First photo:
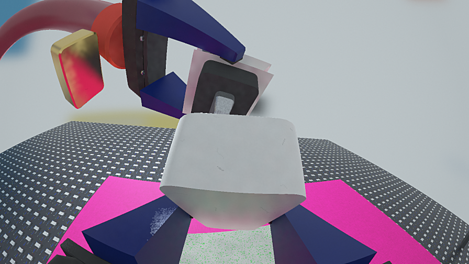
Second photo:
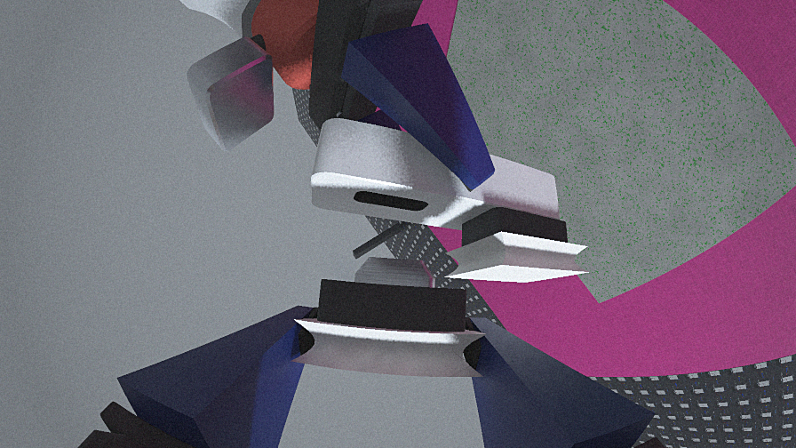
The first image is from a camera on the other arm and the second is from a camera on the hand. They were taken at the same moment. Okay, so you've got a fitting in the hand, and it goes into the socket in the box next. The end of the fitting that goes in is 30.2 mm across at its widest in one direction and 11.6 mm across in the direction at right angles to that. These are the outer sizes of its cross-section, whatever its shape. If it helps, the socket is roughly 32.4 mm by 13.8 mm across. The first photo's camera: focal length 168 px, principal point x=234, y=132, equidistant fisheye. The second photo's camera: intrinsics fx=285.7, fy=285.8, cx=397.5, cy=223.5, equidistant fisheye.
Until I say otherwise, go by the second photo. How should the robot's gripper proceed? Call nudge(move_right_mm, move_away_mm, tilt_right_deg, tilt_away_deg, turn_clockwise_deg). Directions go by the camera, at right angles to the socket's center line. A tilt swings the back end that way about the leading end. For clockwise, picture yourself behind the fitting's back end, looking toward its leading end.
nudge(-3.9, 7.0, 0, 1, 17)
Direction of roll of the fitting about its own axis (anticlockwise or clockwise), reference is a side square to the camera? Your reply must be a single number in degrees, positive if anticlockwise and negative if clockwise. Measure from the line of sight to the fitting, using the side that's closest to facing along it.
+1
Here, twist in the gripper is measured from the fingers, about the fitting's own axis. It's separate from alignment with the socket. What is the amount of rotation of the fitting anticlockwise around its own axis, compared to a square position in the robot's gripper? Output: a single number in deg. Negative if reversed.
+2
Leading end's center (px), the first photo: x=217, y=123
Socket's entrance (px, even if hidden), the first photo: x=226, y=162
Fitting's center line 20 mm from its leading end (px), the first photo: x=221, y=100
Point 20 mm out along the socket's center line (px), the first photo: x=229, y=130
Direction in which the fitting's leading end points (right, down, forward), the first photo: [-0.05, 0.80, -0.60]
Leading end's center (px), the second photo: x=396, y=260
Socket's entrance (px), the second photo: x=391, y=201
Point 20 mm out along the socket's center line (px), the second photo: x=387, y=246
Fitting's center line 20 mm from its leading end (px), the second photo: x=392, y=312
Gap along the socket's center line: 26.7 mm
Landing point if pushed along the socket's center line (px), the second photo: x=400, y=196
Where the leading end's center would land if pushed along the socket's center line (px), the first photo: x=211, y=163
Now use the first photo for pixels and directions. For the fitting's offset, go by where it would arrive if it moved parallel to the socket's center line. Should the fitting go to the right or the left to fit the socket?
It should go to the right.
